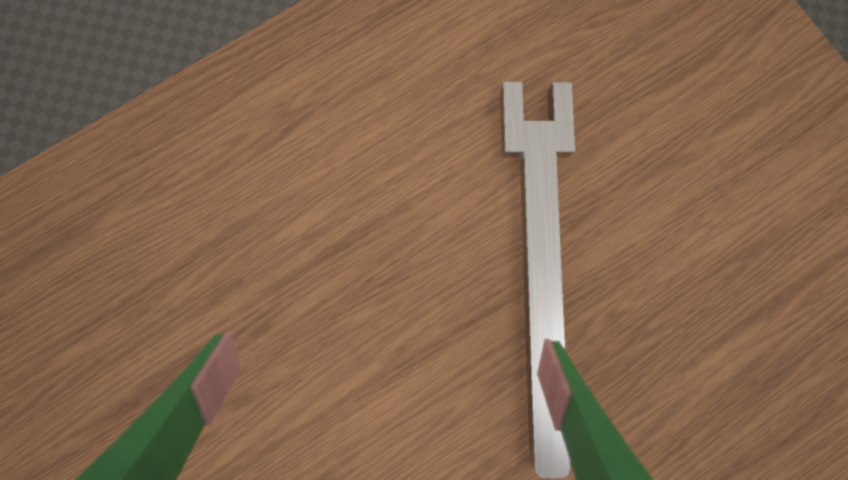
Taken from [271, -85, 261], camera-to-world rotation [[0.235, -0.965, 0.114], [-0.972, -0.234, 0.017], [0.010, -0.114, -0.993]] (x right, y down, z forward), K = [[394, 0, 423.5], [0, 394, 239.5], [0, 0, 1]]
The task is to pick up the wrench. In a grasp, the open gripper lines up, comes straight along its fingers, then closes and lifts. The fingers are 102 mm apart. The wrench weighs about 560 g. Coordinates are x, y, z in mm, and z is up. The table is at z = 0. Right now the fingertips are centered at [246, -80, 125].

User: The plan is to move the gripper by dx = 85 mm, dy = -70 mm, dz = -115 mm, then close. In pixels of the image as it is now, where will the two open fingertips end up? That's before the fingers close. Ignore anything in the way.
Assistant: [461, 216] and [618, 220]

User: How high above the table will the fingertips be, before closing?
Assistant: 10 mm

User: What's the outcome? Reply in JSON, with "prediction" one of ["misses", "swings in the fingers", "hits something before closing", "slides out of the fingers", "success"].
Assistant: {"prediction": "success"}
